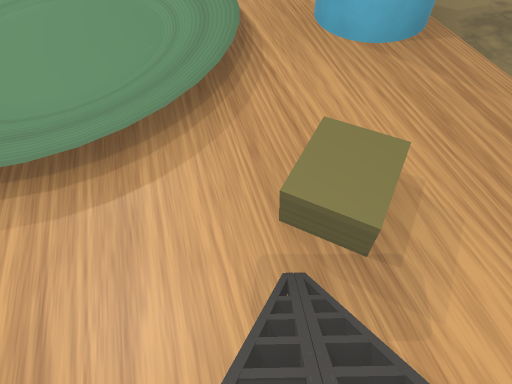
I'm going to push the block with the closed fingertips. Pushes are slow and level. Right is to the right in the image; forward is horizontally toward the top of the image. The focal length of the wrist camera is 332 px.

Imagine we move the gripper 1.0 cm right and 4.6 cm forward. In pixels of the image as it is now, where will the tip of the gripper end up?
(307, 183)

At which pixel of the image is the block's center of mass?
(343, 182)

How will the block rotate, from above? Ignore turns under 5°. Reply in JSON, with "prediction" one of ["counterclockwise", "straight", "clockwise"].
{"prediction": "clockwise"}
